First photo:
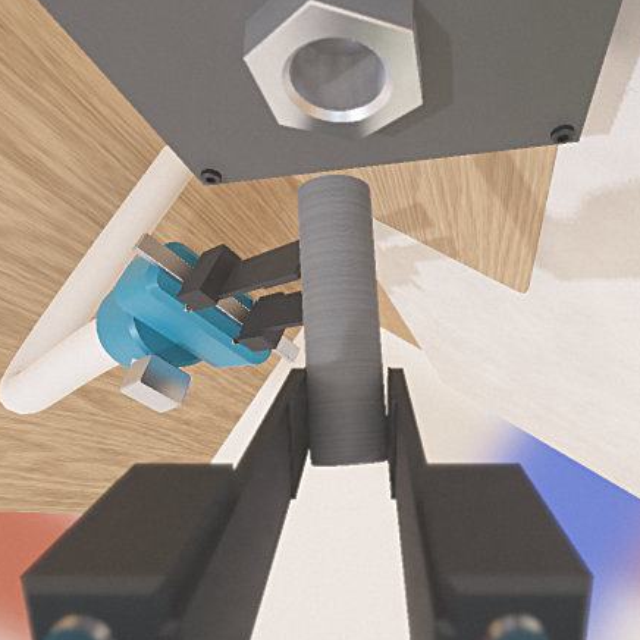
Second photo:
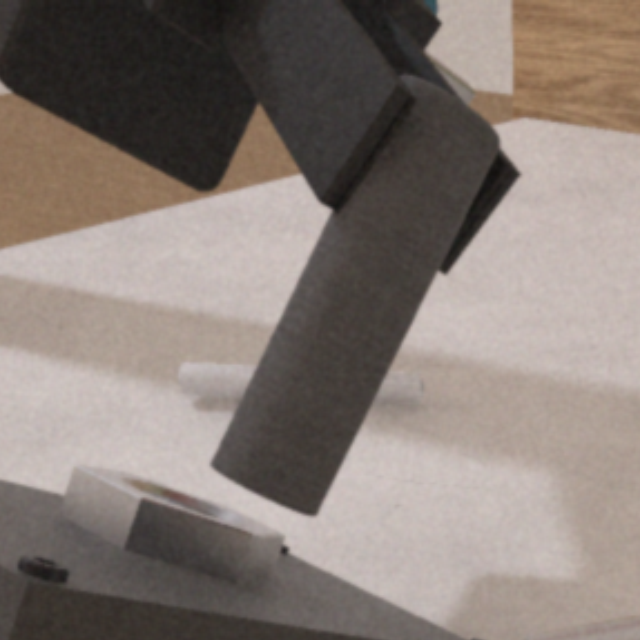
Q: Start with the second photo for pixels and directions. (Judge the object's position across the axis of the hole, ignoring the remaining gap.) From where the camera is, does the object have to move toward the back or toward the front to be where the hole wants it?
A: back
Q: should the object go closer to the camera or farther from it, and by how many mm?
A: farther from the camera, 26.9 mm
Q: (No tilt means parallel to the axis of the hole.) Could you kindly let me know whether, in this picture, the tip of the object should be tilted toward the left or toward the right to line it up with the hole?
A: The tip should be tilted toward the right.
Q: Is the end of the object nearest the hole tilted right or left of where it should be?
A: left
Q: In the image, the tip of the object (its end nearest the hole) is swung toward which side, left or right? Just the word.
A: left
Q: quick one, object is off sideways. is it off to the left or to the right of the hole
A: to the right
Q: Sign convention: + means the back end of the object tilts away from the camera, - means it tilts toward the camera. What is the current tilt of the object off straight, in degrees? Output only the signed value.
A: -3
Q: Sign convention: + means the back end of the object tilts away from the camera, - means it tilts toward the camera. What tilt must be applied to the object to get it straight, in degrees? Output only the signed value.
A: +3
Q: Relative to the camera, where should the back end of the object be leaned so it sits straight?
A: Away from the camera
